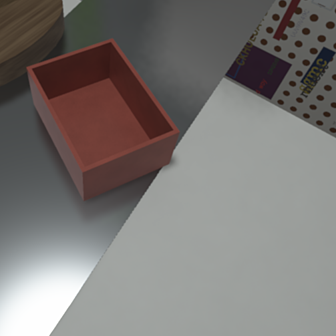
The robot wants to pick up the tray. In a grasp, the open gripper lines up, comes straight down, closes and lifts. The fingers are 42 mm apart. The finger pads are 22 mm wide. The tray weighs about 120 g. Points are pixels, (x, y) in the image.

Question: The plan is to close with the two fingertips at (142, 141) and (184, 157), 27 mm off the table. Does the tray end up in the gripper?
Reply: Yes.
